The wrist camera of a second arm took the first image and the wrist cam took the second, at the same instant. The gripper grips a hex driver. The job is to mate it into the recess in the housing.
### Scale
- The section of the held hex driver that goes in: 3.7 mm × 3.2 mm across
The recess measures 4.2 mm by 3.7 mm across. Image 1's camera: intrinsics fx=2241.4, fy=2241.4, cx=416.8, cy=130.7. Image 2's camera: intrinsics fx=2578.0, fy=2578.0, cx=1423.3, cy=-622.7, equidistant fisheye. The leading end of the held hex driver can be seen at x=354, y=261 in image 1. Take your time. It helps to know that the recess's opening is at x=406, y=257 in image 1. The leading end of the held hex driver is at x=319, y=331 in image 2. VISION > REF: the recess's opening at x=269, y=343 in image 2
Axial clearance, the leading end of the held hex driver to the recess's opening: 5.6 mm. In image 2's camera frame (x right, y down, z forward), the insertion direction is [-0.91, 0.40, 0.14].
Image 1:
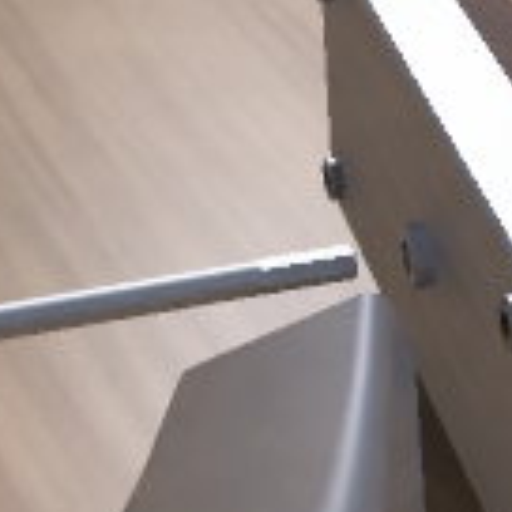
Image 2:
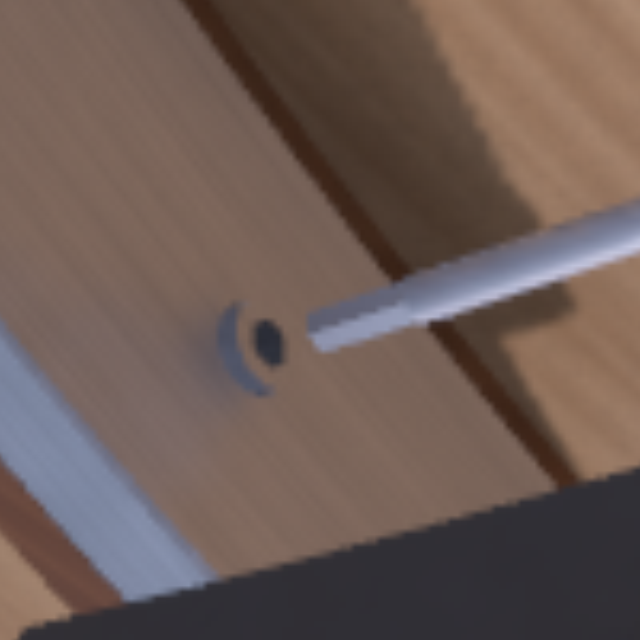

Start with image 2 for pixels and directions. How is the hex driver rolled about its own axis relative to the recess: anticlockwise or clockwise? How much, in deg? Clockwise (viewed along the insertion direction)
Unclear from this view: probably between 26° clockwise and 24° anticlockwise. A closer look or another angle would help.

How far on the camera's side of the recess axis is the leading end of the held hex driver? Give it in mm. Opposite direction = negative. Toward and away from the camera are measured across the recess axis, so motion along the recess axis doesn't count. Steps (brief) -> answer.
Image 2: leading end at x=319, y=331, recess at x=269, y=343
Image 1: leading end at x=354, y=261, recess at x=406, y=257
Let g be the gap along the axis, d the offset away from image 2's camera, and s the offset downward in image 2
s ≈ 0.3 mm
In image 2 it looks 4.0 mm out along the axis: 0.77 g + 0.64 d = 4.0
In image 1 it looks 5.4 mm out along the axis: 0.98 g + 0.18 d + 0.09 s = 5.4
Solving: g = 5.6 mm, d = -0.4 mm
Answer: +0.4

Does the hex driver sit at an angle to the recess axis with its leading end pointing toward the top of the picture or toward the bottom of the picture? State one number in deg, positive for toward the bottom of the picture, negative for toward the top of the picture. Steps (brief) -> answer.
Leading end at x=319, y=331
20 mm back along its center line: x=523, y=263
If it were straight, that would be at x=523, y=263
The difference has a component of 0.0 px toward the bottom of the picture
At about 14.09 px/mm, that's 0.0 / 14.09 = 0.0 mm
Its tail end leans asin(0.0 / 20) = 0° that way
Answer: 0
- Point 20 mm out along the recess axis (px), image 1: x=219, y=289
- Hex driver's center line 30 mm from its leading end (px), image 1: x=67, y=310
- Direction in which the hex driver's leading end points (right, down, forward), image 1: [0.96, -0.15, 0.22]
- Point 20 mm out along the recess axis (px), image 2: x=465, y=279
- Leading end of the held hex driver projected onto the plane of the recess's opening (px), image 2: x=267, y=348
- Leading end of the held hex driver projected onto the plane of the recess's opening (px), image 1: x=406, y=252

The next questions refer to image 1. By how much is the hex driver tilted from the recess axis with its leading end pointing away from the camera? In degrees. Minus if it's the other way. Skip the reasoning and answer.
0
